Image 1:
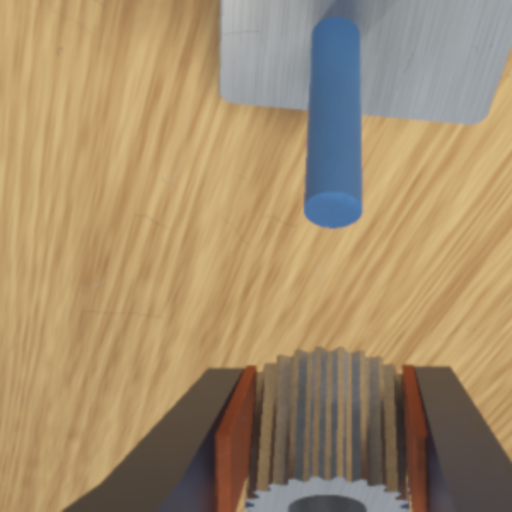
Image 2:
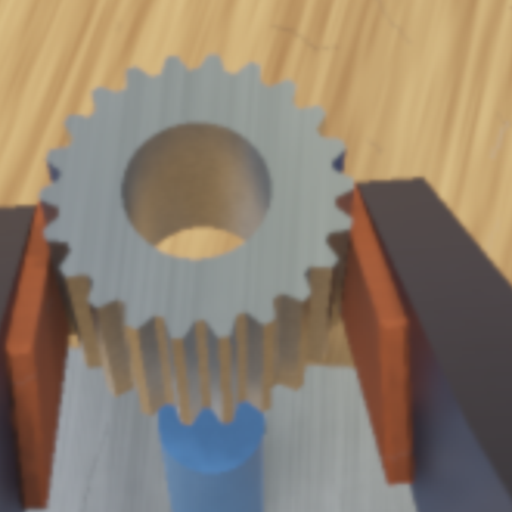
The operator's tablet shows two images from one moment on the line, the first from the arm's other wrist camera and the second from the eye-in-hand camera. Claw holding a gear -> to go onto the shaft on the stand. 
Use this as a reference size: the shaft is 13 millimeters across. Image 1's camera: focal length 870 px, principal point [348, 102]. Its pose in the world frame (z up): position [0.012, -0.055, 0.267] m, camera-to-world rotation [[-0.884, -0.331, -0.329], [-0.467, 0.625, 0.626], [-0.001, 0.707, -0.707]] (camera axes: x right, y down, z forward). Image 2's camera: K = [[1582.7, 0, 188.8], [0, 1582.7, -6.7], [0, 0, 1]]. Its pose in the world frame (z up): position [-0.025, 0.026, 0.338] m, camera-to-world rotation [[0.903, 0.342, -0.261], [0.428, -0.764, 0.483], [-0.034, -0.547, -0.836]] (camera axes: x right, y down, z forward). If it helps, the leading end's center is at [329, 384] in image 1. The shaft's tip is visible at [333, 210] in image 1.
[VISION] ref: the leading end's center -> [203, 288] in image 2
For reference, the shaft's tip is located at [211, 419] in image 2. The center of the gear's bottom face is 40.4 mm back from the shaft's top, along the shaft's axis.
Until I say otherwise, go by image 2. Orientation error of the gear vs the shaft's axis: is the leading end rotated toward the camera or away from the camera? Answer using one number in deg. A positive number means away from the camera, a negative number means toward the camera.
0
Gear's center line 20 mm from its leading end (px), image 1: [327, 494]
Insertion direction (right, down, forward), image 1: [0.00, -0.71, 0.71]
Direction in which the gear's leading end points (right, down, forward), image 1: [0.00, -0.71, 0.71]
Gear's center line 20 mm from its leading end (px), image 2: [197, 200]
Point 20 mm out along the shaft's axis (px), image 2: [207, 361]
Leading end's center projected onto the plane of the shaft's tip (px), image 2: [212, 419]
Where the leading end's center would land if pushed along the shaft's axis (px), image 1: [332, 210]
